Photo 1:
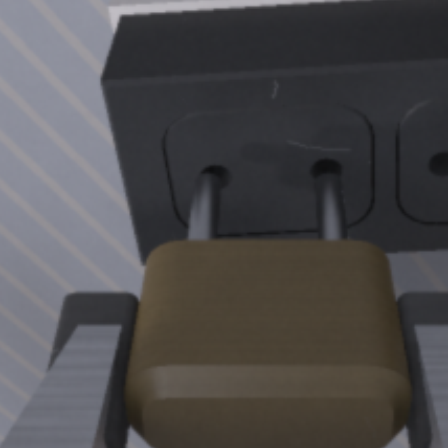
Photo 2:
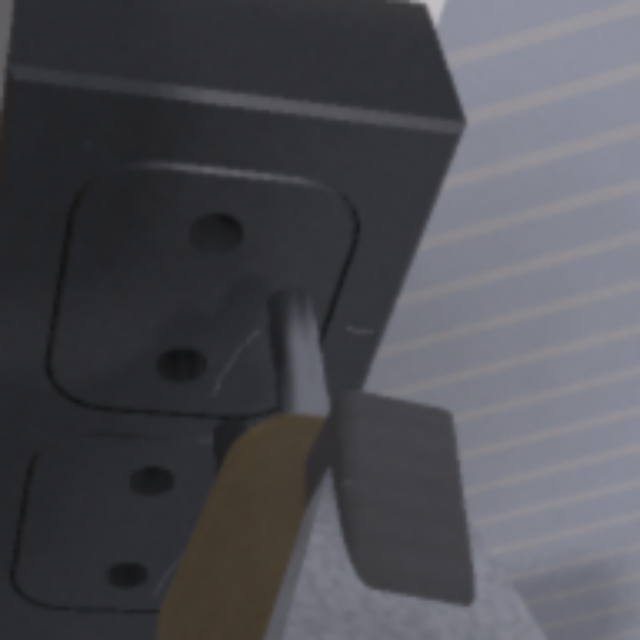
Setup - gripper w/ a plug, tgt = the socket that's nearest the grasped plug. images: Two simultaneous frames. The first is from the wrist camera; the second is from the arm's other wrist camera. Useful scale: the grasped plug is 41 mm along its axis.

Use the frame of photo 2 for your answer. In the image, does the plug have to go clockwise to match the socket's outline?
No.

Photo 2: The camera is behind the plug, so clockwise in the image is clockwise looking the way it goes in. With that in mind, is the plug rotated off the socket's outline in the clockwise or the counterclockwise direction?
It's rotated off in the clockwise direction.

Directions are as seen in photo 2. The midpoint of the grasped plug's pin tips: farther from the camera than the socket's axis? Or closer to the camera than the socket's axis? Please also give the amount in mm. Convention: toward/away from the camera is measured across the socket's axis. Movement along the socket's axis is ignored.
Farther, 1.4 mm

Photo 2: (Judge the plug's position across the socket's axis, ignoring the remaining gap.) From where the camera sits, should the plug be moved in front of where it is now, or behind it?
in front

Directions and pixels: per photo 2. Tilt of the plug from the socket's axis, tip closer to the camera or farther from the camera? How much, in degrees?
0 degrees
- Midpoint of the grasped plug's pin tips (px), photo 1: x=267, y=181
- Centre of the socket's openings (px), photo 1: x=271, y=174
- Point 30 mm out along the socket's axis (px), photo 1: x=271, y=319
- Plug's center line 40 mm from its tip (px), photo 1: x=267, y=416
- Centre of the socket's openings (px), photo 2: x=197, y=302
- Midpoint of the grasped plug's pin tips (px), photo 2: x=259, y=367
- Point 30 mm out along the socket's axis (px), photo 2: x=213, y=560
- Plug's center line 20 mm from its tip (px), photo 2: x=279, y=544
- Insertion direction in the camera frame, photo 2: [-0.10, -0.63, 0.77]
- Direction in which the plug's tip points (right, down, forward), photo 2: [-0.10, -0.63, 0.77]
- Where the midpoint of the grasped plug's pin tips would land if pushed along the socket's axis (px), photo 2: x=253, y=307
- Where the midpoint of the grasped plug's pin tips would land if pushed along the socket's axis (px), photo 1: x=267, y=148
